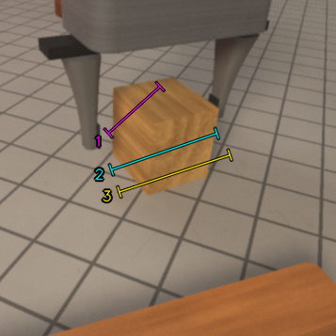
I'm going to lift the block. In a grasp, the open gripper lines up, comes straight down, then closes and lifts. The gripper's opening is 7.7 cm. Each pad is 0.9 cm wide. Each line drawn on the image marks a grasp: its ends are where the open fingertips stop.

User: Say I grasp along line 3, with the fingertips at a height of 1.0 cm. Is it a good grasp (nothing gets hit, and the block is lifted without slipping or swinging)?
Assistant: Yes.
